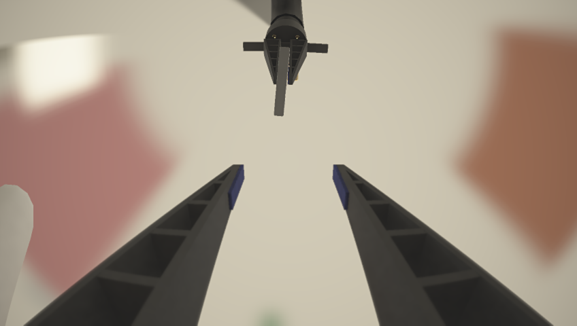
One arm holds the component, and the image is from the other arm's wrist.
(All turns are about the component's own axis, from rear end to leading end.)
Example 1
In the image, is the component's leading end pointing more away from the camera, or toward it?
Toward
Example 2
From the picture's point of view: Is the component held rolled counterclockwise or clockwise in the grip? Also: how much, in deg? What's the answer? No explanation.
Clockwise, 3.5 degrees
